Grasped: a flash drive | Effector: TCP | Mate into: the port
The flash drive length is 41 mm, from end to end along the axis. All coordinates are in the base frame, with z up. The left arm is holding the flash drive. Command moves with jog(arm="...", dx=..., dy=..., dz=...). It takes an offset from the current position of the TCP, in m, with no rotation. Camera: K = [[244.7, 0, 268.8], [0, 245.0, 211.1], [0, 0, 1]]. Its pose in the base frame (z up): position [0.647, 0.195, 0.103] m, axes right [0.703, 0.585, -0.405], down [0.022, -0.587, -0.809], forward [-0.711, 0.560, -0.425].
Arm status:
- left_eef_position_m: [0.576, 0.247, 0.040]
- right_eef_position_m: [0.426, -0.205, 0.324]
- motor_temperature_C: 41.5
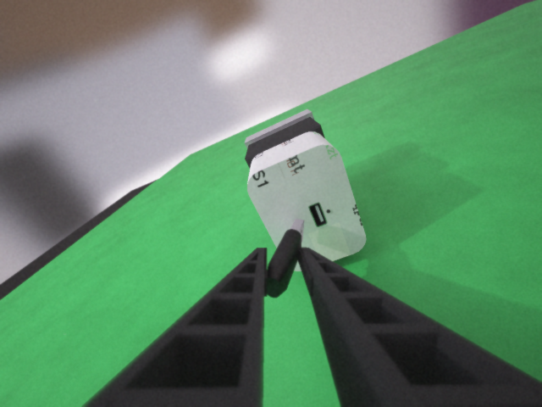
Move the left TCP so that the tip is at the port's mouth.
jog(arm="left", dx=0.006, dy=0.010, dz=0.001)
